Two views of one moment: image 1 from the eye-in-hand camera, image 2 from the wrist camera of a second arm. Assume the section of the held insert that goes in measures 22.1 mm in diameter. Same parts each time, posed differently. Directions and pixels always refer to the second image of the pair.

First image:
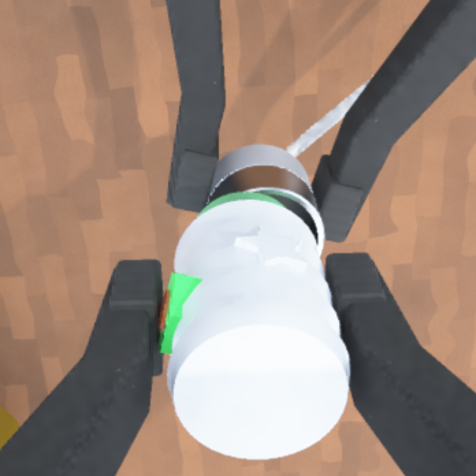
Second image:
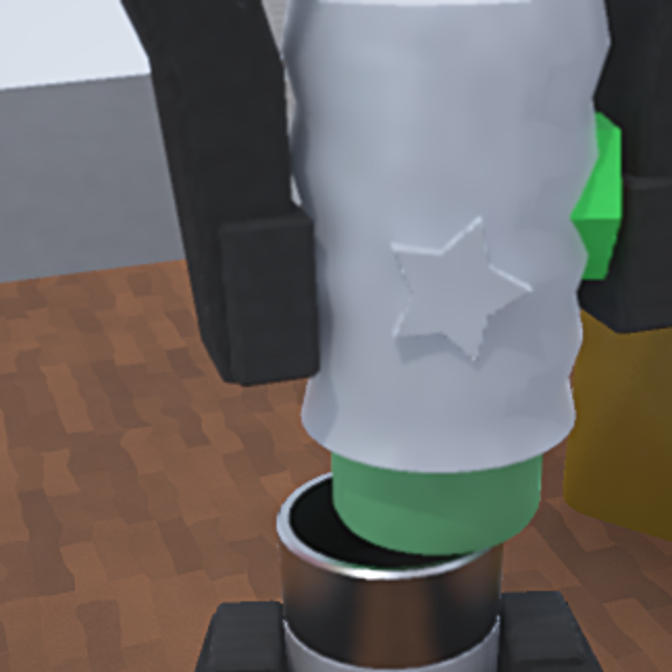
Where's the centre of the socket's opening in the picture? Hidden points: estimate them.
(390, 513)

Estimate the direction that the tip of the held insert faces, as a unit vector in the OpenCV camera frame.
[0.02, 0.83, 0.56]

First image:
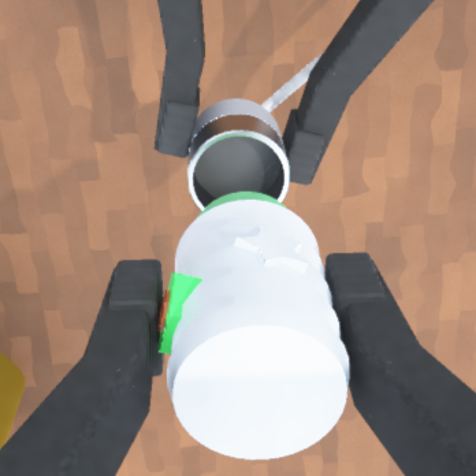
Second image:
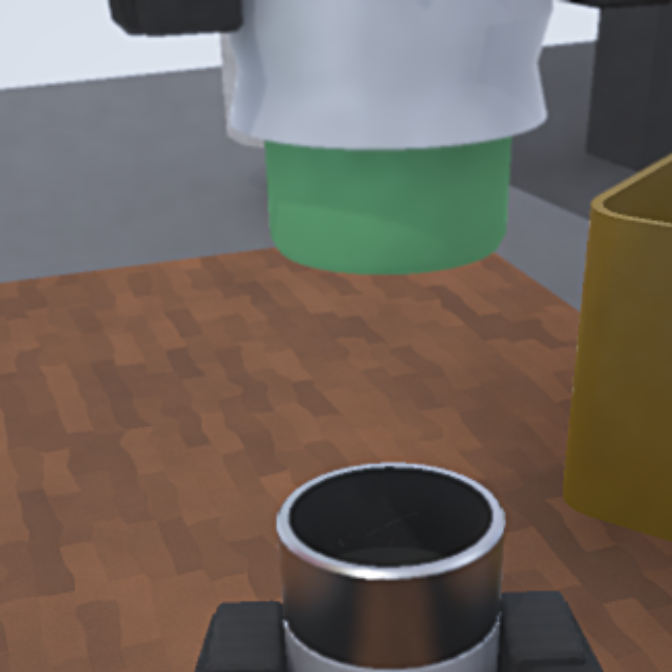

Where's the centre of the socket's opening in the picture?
(390, 513)

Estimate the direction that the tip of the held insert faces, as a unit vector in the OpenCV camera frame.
[0.02, 0.83, 0.55]

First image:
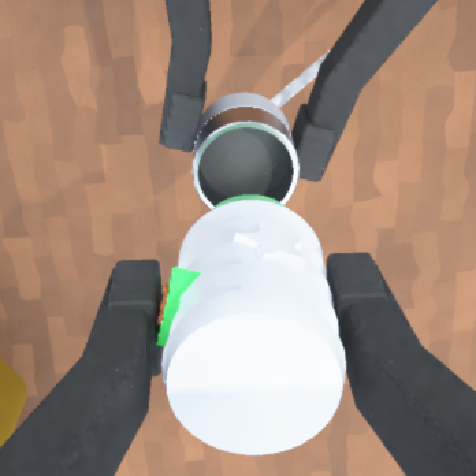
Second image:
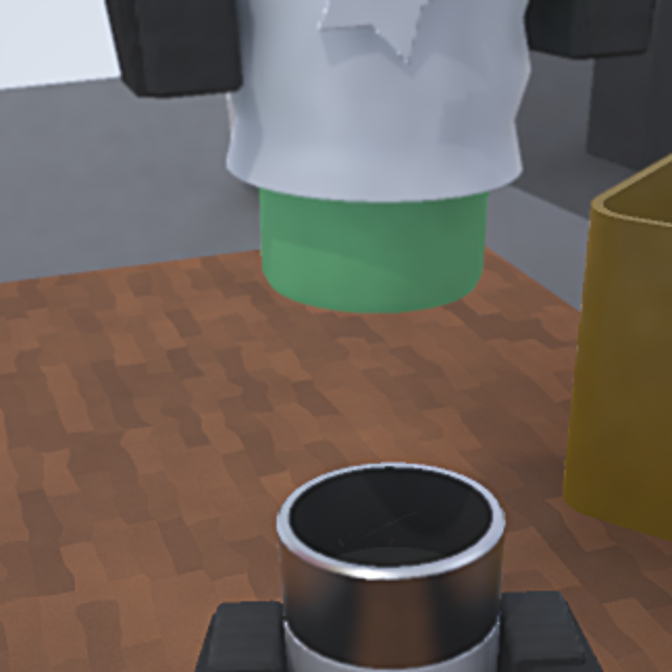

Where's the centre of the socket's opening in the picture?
(390, 513)

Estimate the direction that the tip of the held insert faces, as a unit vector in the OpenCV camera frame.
[-0.01, 0.83, 0.56]

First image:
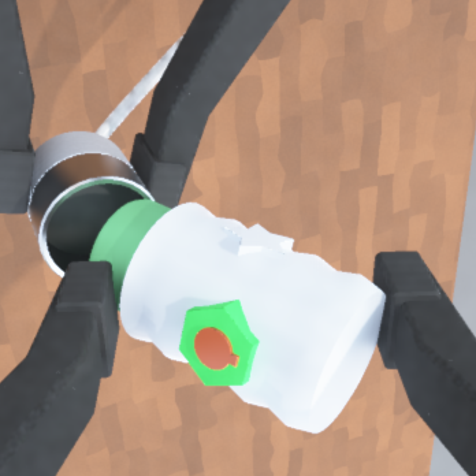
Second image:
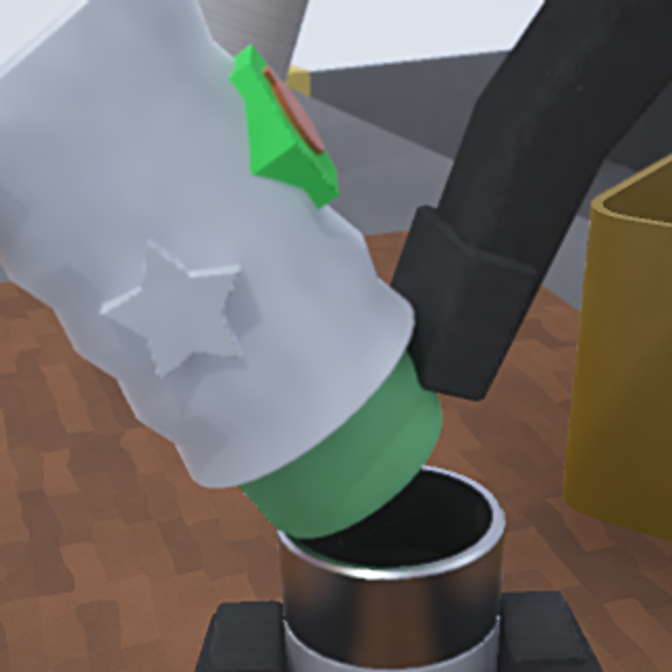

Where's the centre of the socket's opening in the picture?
(390, 513)

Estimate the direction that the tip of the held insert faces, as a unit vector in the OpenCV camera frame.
[0.56, 0.64, 0.52]
